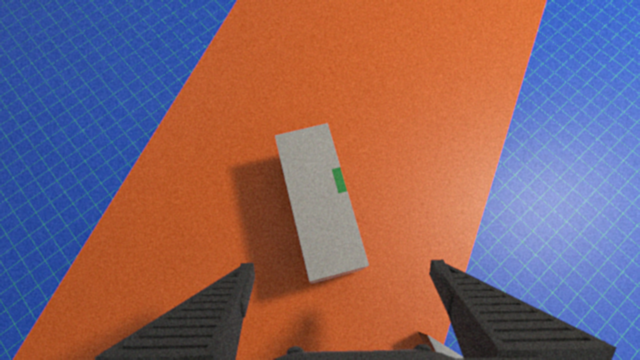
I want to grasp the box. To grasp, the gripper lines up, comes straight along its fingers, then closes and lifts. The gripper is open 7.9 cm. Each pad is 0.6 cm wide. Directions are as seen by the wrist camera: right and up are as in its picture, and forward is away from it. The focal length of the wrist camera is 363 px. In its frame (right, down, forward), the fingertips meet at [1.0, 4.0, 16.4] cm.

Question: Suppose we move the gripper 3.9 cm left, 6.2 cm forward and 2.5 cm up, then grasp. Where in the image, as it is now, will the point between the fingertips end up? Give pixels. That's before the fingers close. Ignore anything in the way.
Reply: [273, 203]

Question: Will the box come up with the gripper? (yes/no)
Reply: no
